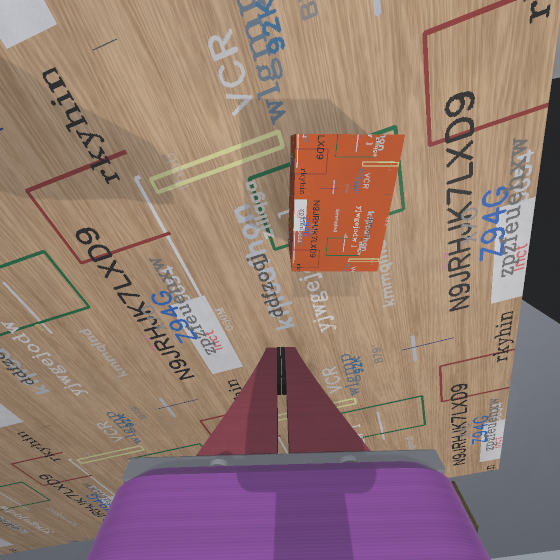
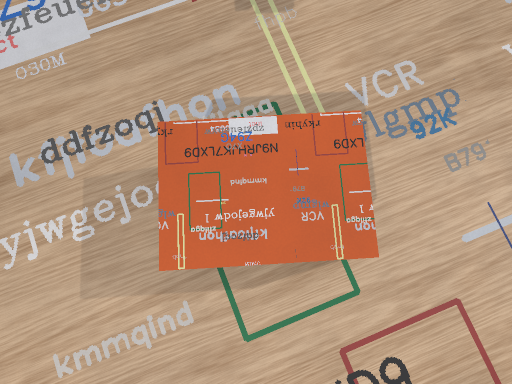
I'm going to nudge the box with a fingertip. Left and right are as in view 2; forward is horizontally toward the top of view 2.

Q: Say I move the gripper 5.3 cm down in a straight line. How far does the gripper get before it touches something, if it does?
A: All the way
